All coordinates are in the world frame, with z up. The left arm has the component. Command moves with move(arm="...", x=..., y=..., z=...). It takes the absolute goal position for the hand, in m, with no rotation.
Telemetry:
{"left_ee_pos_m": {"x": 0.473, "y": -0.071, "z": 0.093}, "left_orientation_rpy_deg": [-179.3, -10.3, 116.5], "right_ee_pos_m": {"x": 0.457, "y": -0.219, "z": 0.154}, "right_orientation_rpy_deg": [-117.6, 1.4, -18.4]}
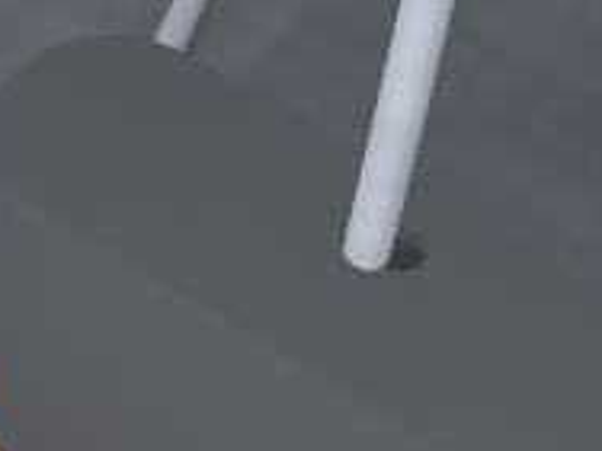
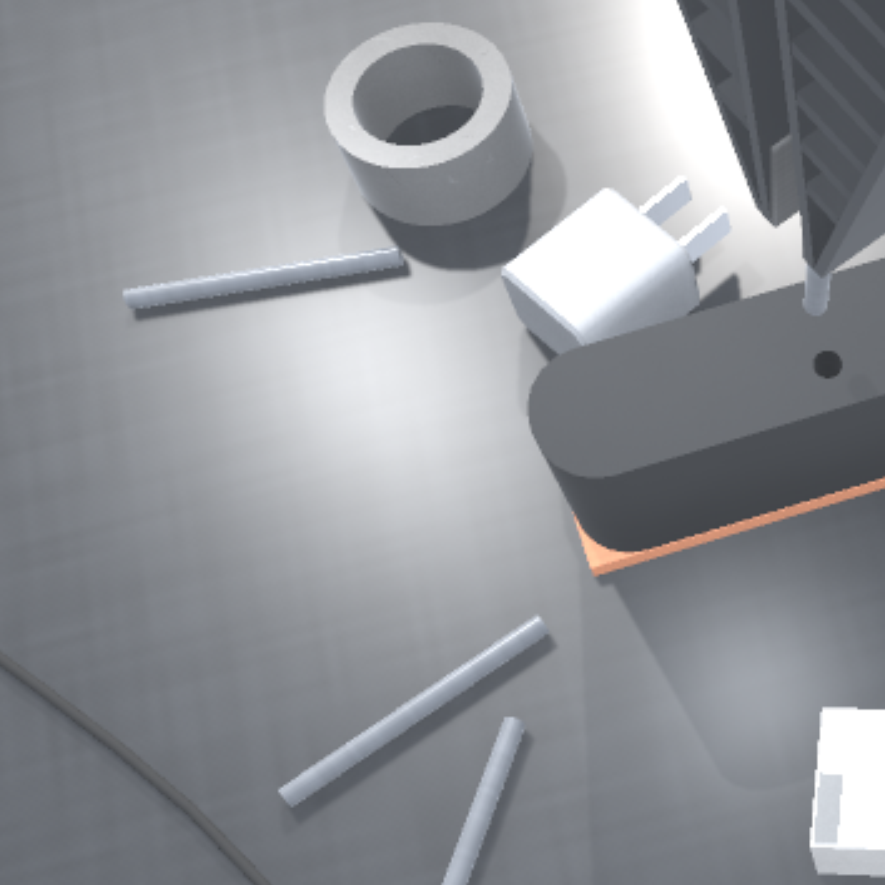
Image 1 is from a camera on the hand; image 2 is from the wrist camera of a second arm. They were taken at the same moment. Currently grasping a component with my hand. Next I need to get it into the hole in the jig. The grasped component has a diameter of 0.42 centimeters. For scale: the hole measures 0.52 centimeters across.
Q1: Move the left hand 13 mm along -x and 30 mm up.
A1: move(arm="left", x=0.460, y=-0.071, z=0.123)
